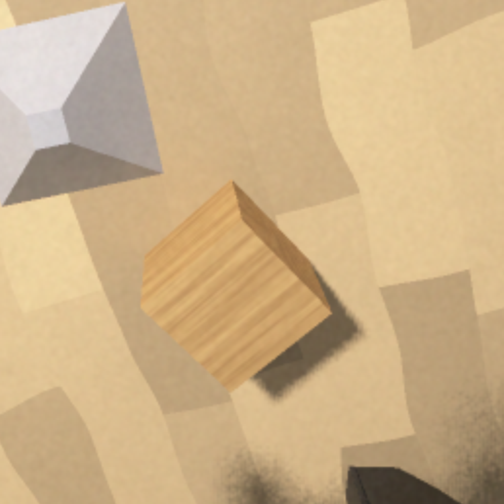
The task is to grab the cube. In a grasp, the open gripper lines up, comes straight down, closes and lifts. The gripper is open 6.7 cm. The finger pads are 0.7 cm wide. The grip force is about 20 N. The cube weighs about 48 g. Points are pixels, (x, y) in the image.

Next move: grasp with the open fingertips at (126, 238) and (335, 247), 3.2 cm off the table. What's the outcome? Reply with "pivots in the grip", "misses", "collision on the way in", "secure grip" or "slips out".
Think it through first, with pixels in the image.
Way in: clear.
The fingers overlap it by 1.1 cm from their tips.
They meet a corner or a slope.
That's too steep for friction to hold.
Answer: slips out
